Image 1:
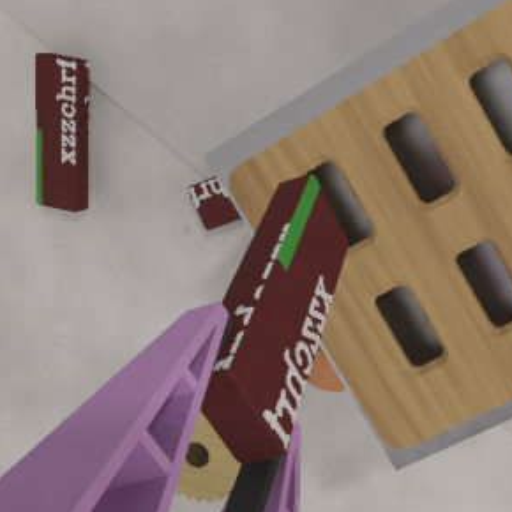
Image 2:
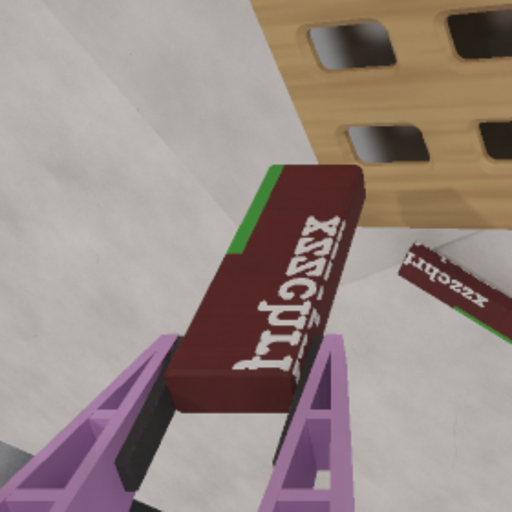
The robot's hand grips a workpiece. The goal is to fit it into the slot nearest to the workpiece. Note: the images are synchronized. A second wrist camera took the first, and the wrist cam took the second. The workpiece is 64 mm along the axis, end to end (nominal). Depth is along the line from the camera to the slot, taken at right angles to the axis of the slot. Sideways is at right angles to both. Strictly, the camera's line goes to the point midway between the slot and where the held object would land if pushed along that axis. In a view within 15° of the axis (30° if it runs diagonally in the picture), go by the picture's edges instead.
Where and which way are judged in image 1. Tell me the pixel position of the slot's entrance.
(333, 207)

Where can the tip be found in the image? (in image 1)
(314, 214)

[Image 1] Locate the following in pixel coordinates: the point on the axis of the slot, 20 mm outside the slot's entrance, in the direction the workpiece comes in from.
(299, 224)

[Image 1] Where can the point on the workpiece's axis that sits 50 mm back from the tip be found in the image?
(256, 364)

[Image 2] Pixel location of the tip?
(318, 181)

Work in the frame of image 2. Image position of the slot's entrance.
(383, 149)

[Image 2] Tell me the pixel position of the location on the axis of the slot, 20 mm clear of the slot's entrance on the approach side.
(339, 197)

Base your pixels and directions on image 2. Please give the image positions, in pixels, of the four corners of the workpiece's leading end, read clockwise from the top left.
(271, 165), (359, 165), (363, 197), (277, 197)

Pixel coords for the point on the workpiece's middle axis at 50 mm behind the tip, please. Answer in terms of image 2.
(256, 336)

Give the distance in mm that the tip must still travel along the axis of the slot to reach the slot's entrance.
24.1 mm

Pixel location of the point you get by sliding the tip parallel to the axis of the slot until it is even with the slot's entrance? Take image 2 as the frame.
(374, 125)

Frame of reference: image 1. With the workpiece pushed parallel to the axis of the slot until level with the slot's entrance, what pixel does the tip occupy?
(354, 194)

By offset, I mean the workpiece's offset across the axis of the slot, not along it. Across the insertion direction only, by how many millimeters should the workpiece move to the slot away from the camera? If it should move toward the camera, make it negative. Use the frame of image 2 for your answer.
+3.7 mm

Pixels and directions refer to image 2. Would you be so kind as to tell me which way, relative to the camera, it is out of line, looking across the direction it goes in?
Toward the camera

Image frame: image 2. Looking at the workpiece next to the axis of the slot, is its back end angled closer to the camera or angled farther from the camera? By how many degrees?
Closer, 17.5 degrees

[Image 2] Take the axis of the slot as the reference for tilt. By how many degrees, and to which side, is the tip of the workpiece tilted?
12.1° to the left

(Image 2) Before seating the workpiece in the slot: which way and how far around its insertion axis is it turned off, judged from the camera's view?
clockwise 13.4°

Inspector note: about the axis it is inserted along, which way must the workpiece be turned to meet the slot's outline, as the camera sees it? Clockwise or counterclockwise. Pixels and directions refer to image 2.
counterclockwise

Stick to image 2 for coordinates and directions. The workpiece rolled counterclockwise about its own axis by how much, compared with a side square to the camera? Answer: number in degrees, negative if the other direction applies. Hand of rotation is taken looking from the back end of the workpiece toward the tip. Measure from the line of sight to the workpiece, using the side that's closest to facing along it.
25.9
